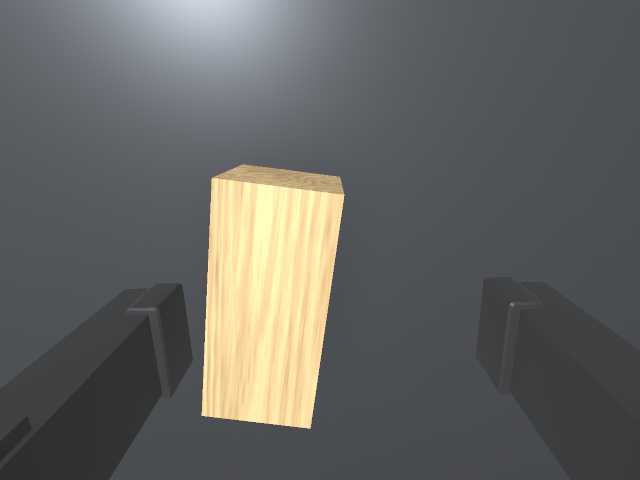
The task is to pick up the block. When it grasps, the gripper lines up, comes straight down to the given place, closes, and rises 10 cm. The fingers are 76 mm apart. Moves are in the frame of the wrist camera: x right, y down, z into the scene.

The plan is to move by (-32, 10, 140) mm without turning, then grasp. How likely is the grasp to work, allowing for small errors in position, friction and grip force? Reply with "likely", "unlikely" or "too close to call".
likely

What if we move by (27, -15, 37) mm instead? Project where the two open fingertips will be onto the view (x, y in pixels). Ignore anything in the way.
(298, 260) and (510, 256)
